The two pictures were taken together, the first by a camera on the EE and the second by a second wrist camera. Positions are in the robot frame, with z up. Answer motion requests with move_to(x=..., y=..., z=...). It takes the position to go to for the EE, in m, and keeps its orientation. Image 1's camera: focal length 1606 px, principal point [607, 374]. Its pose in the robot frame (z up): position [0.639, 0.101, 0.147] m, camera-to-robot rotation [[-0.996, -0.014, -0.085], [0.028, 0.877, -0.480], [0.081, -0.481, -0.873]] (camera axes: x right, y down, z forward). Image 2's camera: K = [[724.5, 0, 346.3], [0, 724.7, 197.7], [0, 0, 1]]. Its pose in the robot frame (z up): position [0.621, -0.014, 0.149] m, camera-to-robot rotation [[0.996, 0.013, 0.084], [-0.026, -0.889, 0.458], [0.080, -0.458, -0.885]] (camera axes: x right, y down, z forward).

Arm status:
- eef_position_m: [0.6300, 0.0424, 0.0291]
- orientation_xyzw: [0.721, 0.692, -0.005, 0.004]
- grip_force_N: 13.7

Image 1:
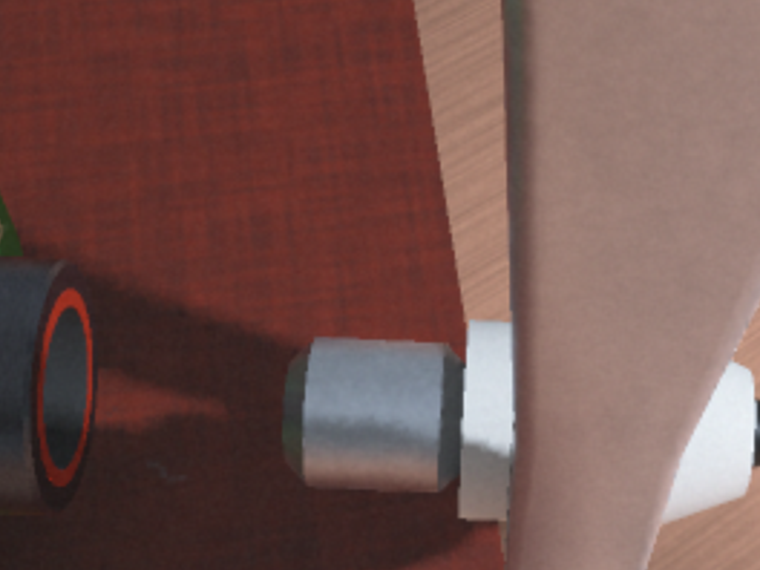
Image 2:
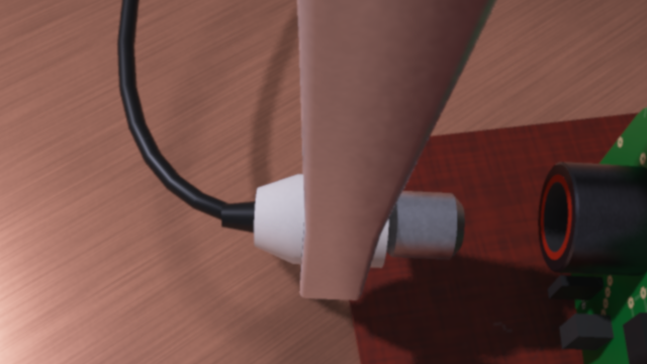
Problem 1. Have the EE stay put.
move_to(x=0.6300, y=0.0424, z=0.0291)
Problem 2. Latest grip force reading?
13.7 N
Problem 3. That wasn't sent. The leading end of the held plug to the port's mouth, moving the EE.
move_to(x=0.6467, y=0.0427, z=0.0331)
